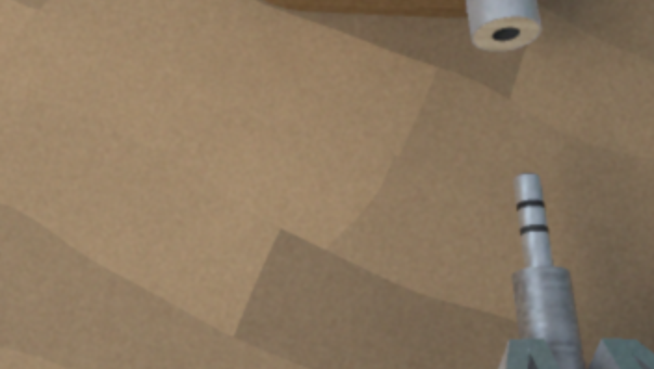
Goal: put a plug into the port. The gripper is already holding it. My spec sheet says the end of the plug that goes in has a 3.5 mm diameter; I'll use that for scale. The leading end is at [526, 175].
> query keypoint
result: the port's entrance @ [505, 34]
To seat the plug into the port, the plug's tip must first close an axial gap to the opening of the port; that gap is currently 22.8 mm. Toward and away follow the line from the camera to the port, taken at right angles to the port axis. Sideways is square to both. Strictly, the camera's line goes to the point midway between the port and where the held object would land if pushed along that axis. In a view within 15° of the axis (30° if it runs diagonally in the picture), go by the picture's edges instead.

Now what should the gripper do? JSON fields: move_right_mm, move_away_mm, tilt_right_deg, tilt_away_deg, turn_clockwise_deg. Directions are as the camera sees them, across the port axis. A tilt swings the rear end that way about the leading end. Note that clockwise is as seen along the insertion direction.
{"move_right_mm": 0.2, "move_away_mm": 0.1, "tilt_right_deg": 0, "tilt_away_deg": 0, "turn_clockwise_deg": 0}
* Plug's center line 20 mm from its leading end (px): [547, 319]
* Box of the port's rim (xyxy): [491, 26, 520, 41]
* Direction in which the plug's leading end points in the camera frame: [0.06, -0.90, 0.43]
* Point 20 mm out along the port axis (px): [524, 157]
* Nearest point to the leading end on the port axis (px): [527, 175]
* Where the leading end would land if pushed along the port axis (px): [504, 34]
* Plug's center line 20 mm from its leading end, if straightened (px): [547, 319]
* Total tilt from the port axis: 0.4°
